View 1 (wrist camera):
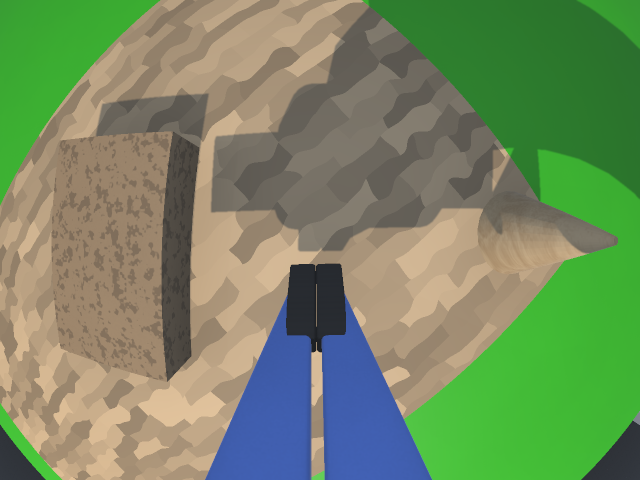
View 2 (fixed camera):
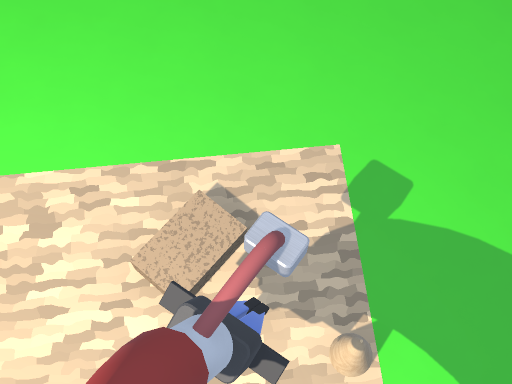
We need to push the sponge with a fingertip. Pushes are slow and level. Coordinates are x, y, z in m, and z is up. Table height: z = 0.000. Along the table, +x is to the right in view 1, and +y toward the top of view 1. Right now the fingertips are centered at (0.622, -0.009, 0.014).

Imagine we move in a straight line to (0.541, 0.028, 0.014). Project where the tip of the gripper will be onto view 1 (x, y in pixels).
(130, 181)

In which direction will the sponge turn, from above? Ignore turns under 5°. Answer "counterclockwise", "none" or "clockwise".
counterclockwise
